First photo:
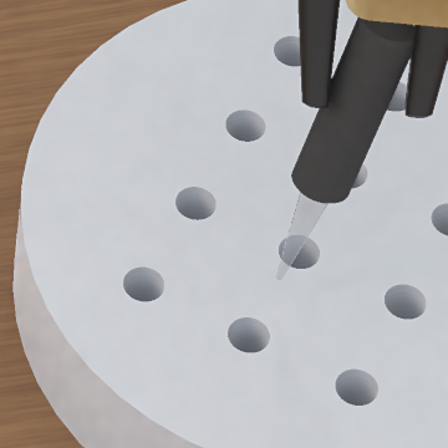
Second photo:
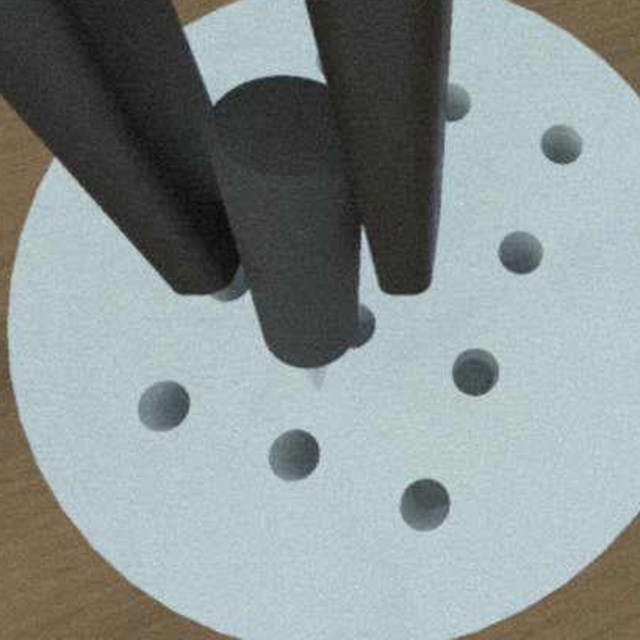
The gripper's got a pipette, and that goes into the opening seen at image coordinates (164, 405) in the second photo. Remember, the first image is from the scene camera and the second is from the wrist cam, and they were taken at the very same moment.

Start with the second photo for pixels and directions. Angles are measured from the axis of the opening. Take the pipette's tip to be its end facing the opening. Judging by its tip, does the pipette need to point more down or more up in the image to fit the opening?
up
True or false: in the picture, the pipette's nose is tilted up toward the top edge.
False
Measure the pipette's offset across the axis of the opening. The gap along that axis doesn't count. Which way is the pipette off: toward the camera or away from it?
Toward the camera, 33.3 mm.
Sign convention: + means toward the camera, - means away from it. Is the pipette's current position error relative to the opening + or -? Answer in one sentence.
The error is +.
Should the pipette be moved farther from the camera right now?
Yes
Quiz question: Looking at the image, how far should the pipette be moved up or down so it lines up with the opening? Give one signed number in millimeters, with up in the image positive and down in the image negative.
-5.5 mm
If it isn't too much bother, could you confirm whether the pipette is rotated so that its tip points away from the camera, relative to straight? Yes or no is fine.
Yes
